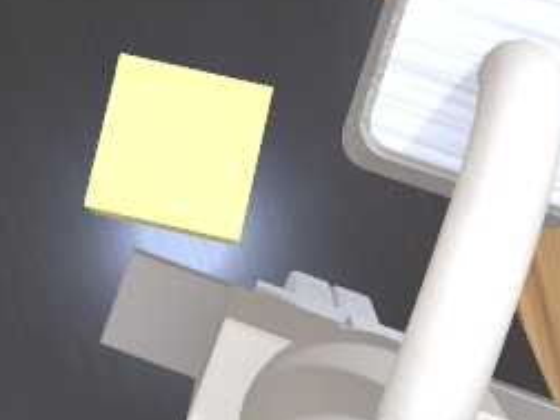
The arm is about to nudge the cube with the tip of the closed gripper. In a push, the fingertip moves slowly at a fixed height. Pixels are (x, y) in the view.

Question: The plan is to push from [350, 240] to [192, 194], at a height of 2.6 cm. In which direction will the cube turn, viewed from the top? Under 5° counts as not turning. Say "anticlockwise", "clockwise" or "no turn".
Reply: clockwise
